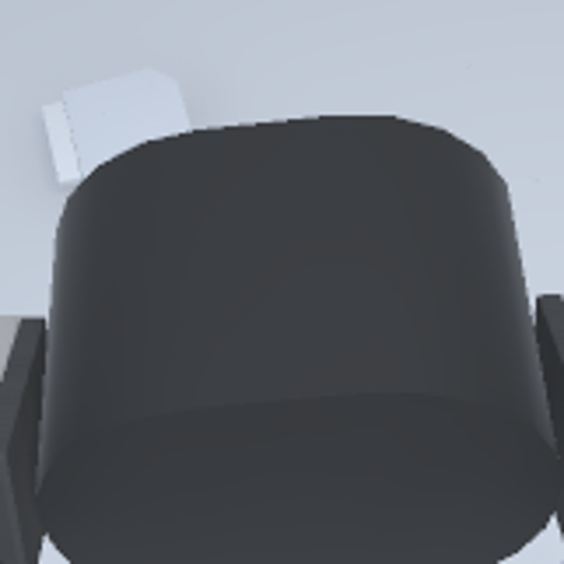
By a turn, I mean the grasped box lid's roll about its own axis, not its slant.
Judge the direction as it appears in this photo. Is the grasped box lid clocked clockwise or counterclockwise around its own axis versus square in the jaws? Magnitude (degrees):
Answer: Counterclockwise, 4 degrees
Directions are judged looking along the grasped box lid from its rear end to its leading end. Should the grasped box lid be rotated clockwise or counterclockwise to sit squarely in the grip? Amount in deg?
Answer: Clockwise, 4 degrees
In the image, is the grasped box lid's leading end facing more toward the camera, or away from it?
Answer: Away
